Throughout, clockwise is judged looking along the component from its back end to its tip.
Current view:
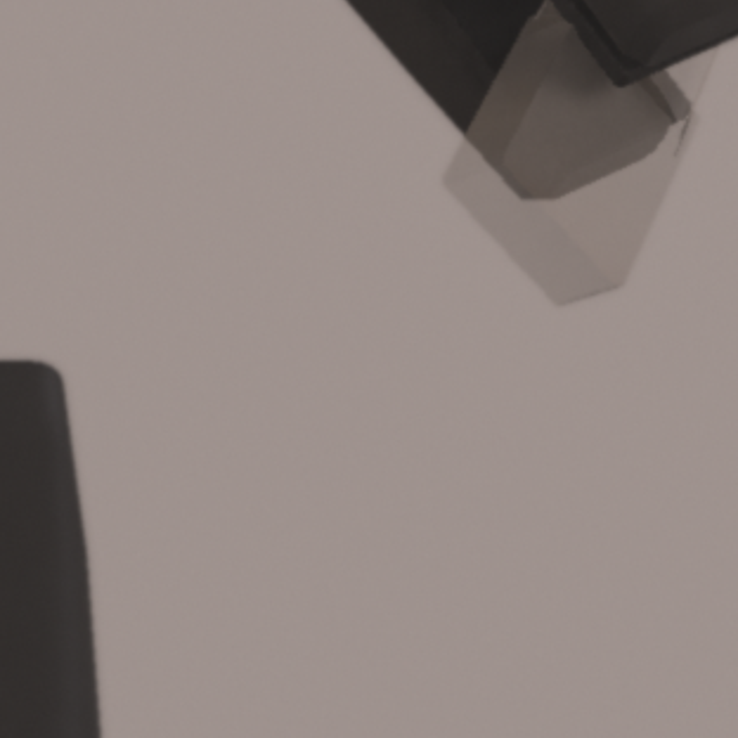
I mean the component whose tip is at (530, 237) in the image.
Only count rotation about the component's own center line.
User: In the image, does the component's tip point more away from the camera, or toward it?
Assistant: Toward

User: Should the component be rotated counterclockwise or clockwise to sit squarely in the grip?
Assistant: Clockwise
